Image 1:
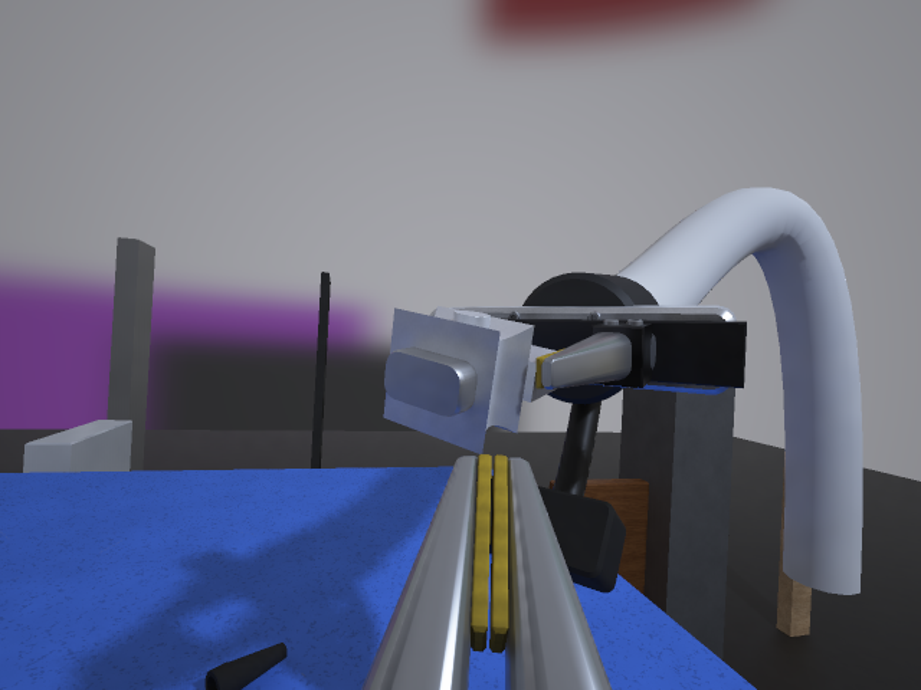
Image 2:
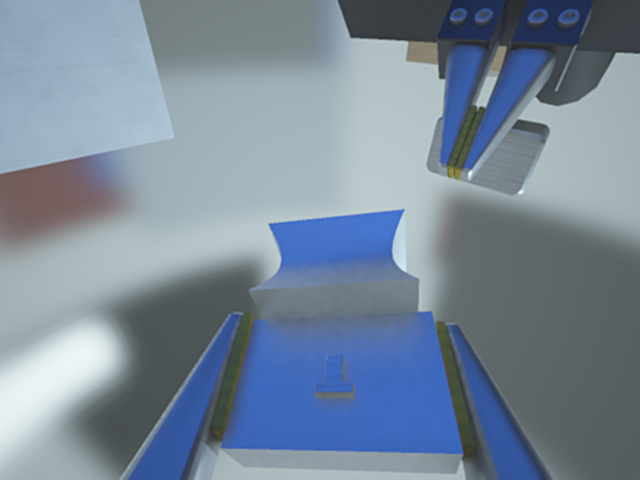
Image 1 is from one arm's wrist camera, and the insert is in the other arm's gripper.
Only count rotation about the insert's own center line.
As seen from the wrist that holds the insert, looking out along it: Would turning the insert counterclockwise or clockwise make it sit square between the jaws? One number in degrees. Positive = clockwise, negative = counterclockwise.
10
